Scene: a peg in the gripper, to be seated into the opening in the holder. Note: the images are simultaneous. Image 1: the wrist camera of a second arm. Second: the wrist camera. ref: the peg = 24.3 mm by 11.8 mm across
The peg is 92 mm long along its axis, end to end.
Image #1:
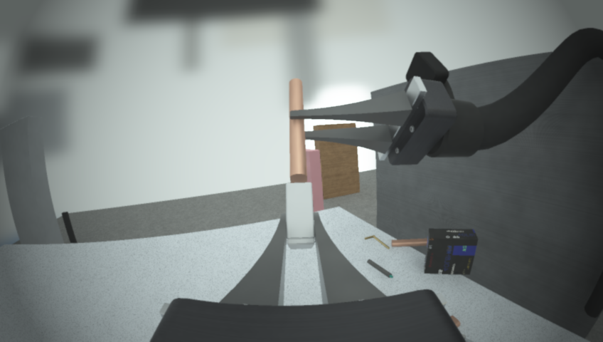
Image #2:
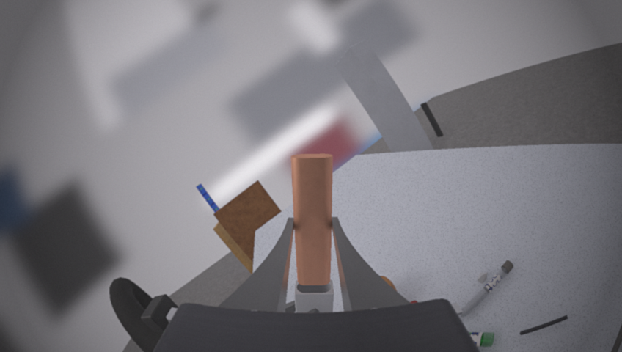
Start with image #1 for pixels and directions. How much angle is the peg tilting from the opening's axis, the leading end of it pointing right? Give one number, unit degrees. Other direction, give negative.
0
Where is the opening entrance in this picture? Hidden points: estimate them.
[299, 190]
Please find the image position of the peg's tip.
[298, 180]
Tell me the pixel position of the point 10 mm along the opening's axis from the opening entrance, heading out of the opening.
[298, 177]
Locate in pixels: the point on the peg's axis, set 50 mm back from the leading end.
[296, 123]
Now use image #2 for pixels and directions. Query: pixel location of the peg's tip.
[313, 280]
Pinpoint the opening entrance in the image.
[314, 286]
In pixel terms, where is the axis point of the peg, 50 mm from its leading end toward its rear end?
[312, 220]
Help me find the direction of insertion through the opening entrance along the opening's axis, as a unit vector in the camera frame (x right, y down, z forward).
[0.02, 0.96, 0.27]
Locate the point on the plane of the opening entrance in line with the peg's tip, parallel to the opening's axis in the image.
[314, 286]
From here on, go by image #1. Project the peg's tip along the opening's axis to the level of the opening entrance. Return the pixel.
[299, 190]
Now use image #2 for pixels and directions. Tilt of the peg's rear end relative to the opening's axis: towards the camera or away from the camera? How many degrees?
0 degrees
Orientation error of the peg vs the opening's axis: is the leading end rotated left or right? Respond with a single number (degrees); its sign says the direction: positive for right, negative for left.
0
